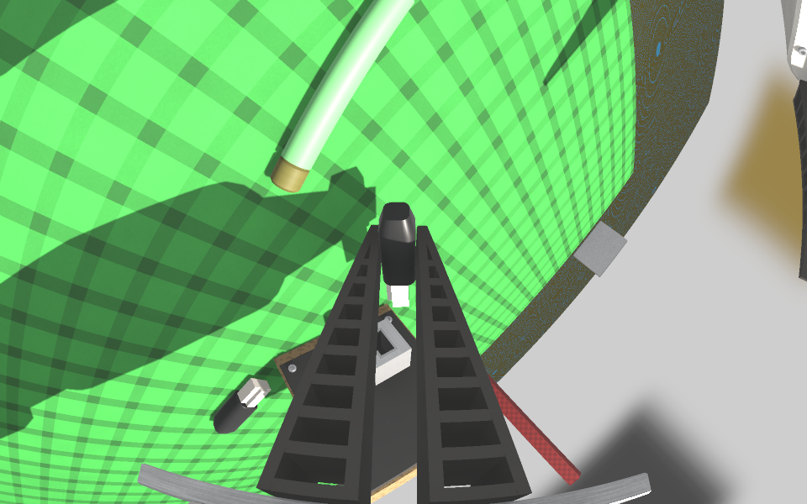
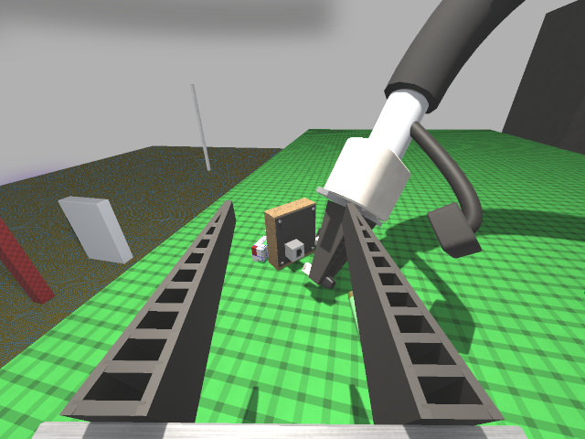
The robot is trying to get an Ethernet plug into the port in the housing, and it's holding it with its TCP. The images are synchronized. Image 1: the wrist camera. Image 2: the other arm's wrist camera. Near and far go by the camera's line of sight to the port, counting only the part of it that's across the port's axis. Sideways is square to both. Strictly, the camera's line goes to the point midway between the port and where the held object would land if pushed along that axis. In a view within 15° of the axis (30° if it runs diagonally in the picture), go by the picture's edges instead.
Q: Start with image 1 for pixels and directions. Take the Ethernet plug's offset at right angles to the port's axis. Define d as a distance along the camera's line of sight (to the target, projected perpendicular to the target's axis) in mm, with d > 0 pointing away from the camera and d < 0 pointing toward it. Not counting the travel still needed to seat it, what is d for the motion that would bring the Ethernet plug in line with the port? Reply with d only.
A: -6.3
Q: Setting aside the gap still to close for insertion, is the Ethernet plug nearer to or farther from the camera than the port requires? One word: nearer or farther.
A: farther
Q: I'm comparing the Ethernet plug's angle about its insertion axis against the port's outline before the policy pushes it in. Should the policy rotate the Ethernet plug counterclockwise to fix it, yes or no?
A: Yes.
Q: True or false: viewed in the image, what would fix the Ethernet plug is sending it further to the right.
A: False
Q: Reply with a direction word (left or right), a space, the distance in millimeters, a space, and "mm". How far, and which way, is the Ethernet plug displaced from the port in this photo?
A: right 9.0 mm
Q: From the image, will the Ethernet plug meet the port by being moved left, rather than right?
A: Yes
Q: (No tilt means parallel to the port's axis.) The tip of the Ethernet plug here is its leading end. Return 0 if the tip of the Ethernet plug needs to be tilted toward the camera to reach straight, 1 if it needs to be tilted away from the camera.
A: 0
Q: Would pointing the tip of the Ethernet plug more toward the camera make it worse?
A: No
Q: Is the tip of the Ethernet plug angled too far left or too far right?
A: Too far right
